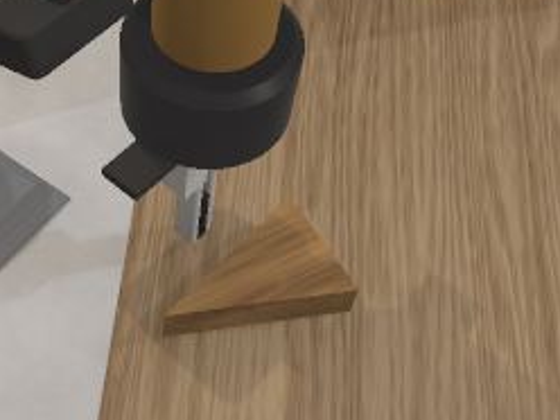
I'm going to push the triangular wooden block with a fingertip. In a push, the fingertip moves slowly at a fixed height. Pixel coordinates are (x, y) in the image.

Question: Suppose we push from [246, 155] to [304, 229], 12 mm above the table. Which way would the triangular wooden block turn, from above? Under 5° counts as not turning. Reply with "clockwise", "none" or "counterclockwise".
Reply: clockwise
